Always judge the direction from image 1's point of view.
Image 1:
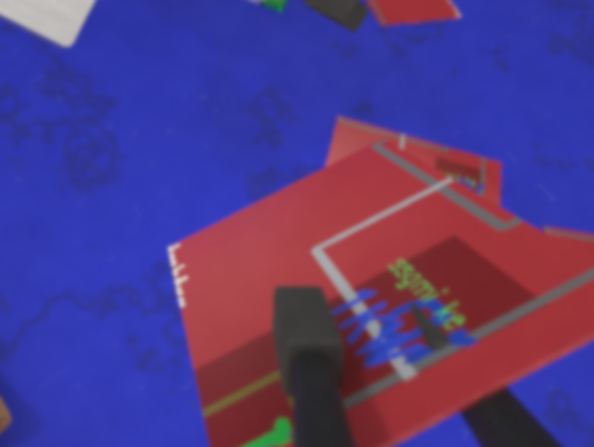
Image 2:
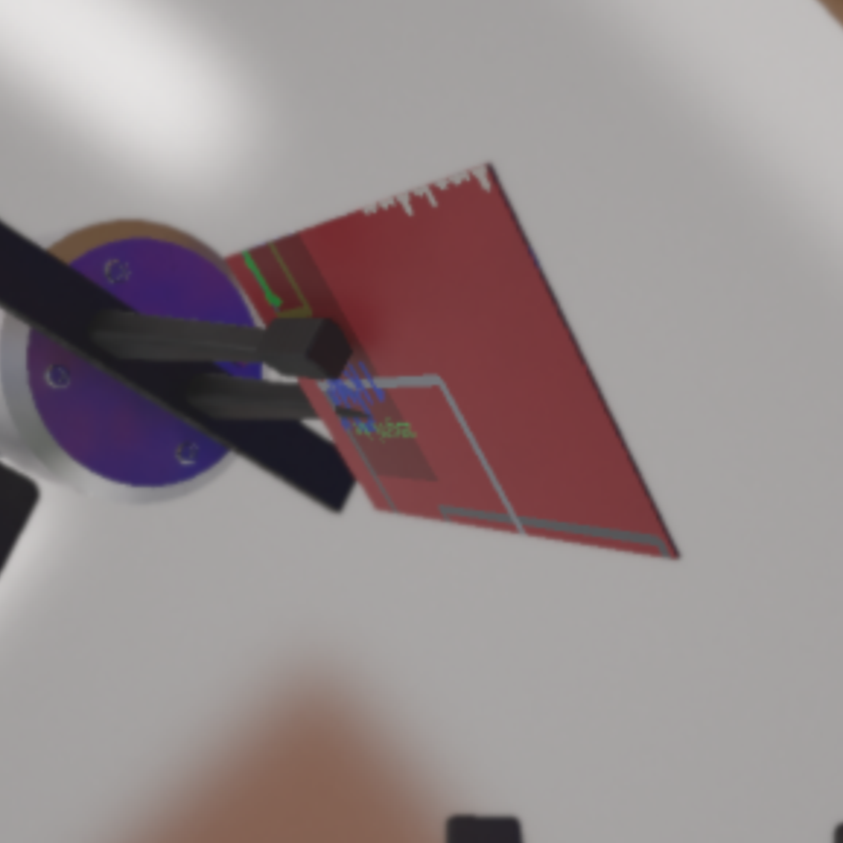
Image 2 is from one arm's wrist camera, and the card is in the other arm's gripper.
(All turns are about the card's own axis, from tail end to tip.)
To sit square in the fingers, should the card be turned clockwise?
Yes
